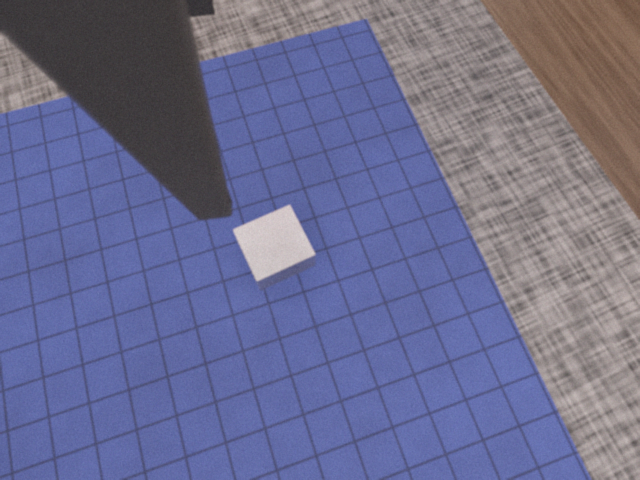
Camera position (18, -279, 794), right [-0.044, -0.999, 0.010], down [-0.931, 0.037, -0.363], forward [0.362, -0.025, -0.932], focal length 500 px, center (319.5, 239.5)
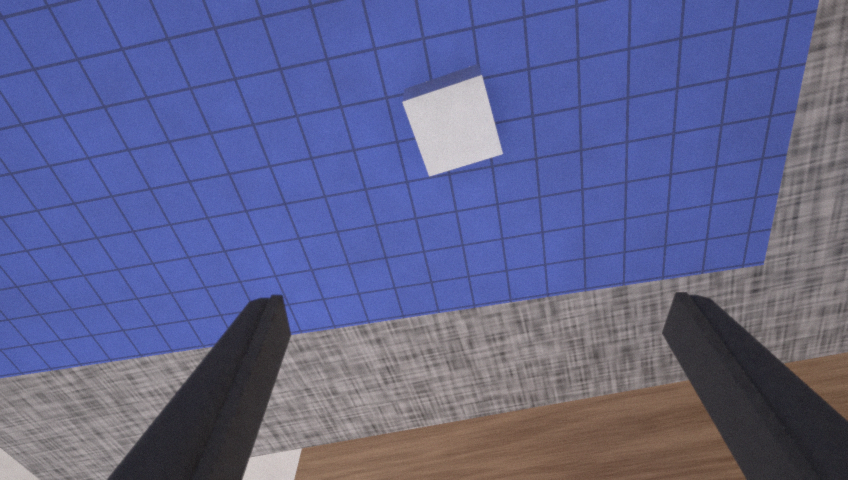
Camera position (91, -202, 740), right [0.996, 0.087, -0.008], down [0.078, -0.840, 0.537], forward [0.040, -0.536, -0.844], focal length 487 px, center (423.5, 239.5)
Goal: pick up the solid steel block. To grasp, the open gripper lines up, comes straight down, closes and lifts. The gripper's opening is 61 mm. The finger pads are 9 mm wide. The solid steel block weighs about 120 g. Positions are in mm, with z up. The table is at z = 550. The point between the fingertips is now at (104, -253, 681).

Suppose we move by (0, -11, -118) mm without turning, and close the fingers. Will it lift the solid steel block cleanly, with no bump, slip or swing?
Yes
